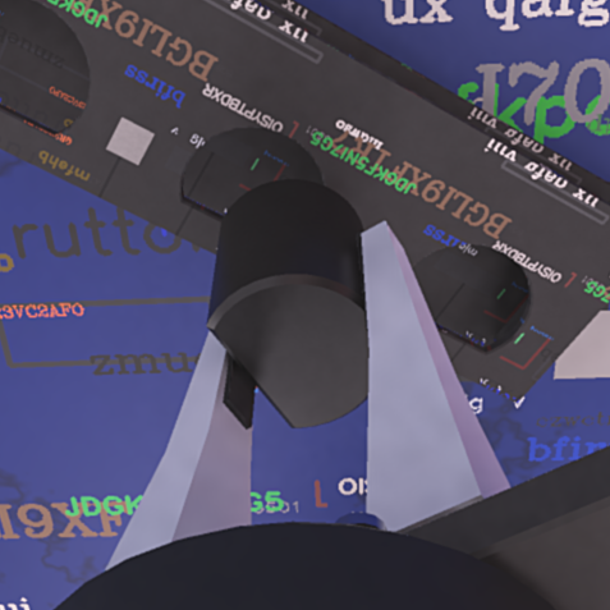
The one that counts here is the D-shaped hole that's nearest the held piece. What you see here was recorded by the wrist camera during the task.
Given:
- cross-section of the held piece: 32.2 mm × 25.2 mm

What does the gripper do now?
Turn the held piece 27° anticlockwise, as seen from its tail end. Shift the held piece 9.4 mm to the left and 5.2 mm toward the viewer. Then push it straight in.
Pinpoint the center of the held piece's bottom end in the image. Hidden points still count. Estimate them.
(291,245)
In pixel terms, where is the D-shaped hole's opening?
(252,195)
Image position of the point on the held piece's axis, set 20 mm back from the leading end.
(292,294)
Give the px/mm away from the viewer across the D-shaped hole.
4.0
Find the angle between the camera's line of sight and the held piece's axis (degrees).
28
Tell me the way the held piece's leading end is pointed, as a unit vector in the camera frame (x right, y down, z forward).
[-0.01, -0.43, 0.90]
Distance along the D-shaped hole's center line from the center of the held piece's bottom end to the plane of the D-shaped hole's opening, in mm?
12.0 mm
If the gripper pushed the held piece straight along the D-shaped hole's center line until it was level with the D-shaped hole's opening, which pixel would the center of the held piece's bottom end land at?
(292,219)
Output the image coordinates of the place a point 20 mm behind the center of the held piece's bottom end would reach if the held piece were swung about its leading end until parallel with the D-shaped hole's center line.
(289,295)
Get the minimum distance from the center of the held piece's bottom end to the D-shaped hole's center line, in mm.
10.7
